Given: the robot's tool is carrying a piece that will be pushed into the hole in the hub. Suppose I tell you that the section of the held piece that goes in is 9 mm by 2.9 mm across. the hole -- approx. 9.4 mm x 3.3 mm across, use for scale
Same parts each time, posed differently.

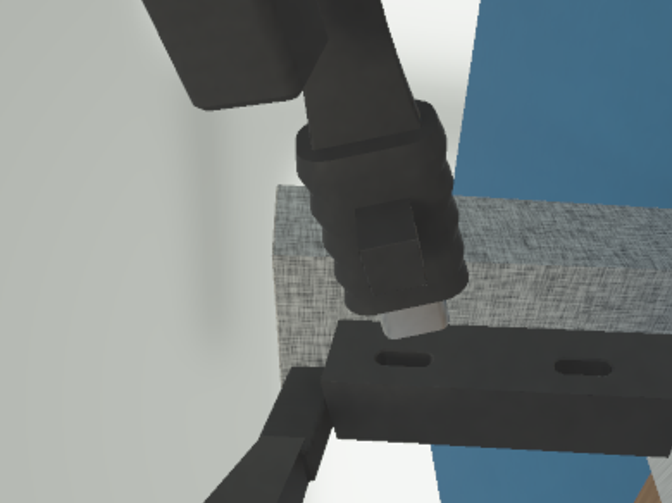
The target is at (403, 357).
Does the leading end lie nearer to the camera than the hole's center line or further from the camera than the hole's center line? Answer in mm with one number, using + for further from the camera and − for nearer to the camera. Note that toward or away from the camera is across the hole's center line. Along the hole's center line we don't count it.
-11.6

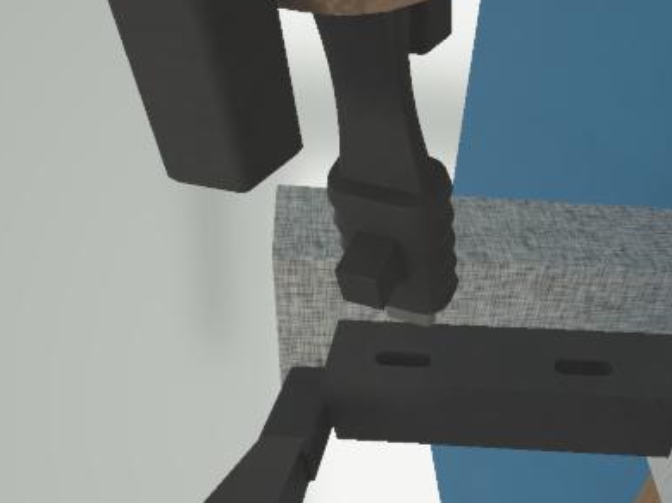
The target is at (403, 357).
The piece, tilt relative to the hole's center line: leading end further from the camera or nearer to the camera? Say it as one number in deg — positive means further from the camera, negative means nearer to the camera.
8.9
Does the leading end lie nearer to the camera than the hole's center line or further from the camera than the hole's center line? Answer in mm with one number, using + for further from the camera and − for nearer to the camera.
2.4

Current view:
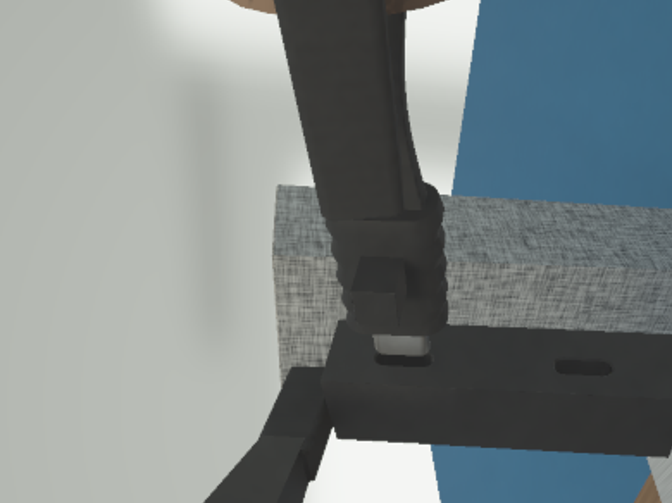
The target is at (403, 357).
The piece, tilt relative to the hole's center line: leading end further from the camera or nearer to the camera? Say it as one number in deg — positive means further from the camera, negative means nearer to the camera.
-0.2
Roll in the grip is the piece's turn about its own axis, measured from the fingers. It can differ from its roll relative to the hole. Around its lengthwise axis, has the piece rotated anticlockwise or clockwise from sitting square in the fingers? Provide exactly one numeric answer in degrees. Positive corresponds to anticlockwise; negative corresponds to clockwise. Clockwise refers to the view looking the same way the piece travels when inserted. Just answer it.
-9.6
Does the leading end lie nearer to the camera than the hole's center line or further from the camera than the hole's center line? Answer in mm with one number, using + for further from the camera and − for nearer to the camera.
0.0

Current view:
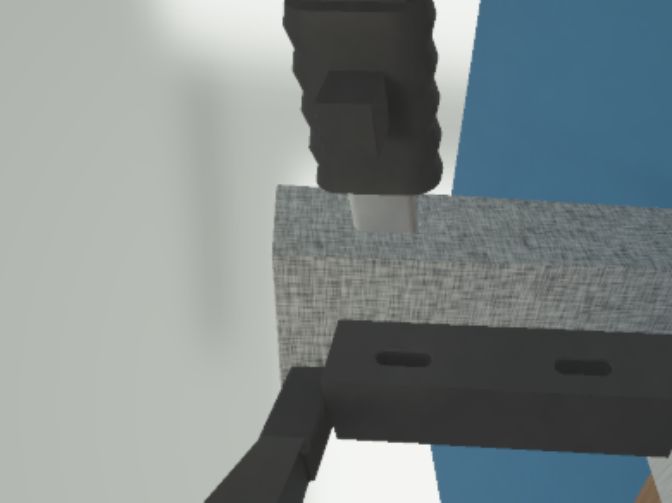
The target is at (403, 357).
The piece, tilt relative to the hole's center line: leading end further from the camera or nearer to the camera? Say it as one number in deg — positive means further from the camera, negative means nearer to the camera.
0.0
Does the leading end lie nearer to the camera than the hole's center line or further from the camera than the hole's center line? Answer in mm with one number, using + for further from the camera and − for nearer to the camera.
0.0

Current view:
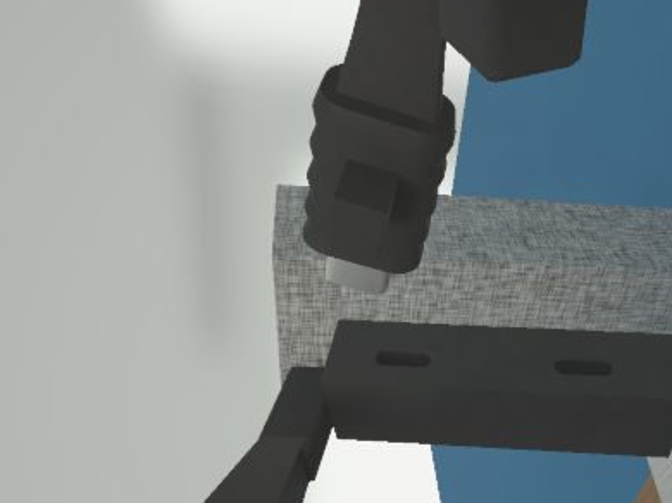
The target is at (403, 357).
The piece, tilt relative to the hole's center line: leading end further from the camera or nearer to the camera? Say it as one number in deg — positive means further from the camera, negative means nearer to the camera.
6.5
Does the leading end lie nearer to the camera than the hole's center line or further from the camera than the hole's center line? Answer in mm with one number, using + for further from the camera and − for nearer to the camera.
-1.6
